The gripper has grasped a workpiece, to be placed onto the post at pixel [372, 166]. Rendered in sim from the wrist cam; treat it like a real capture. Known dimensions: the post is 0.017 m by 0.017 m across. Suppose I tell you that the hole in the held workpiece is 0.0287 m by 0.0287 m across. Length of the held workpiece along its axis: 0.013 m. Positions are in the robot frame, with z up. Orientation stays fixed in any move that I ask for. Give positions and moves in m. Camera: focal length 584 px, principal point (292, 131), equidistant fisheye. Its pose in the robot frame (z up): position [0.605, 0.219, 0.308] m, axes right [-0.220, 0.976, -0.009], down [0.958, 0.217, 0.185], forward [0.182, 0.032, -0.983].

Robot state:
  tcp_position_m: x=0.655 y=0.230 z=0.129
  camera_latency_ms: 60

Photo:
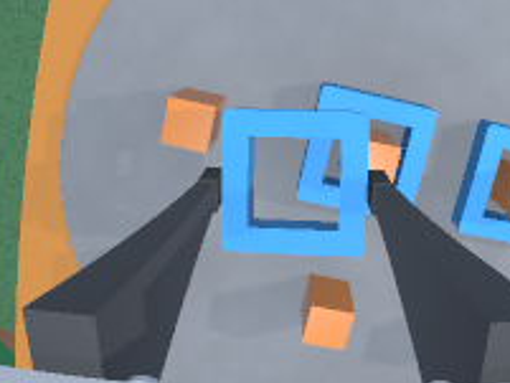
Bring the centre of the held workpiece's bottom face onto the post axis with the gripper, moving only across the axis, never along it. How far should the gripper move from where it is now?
x=-0.007 y=0.026 z=0.000
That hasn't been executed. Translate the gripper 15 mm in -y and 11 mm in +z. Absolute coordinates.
x=0.655 y=0.215 z=0.140
